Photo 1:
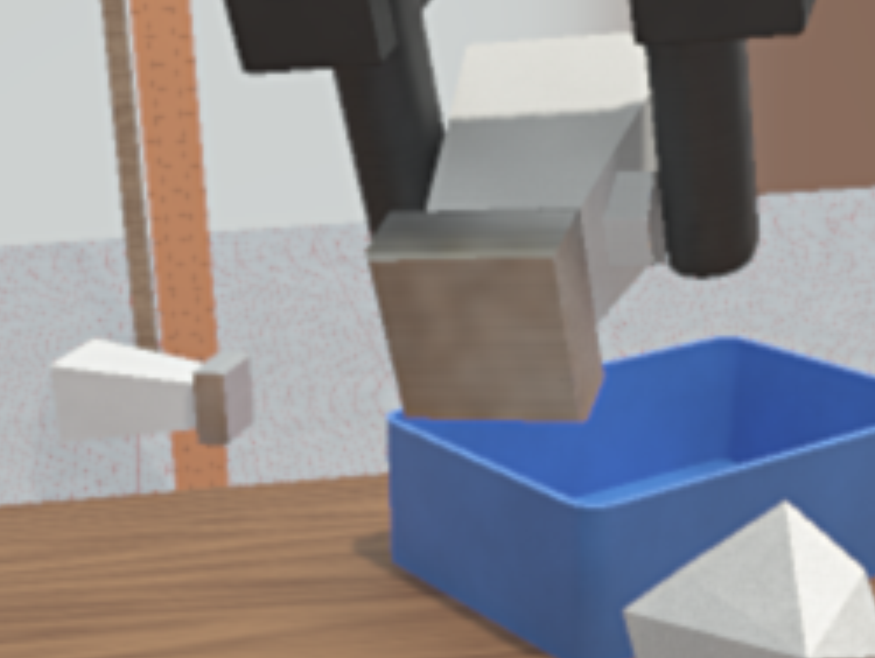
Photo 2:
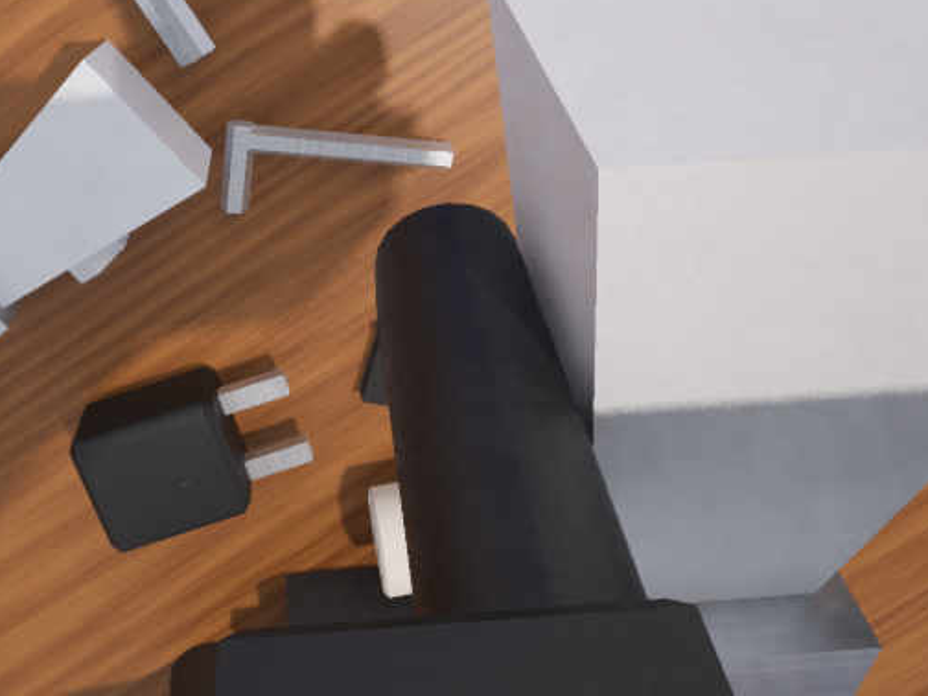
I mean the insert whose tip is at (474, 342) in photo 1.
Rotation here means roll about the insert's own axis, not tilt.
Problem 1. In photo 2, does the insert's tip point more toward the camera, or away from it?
away
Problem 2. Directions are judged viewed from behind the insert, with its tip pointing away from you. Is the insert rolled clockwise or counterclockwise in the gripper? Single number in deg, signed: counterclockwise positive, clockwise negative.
0
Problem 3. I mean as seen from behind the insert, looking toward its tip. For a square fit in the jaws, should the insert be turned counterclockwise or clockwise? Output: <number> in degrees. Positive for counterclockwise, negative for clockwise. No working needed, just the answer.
0
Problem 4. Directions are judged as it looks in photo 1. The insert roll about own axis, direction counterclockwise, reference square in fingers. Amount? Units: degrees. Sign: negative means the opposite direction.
0
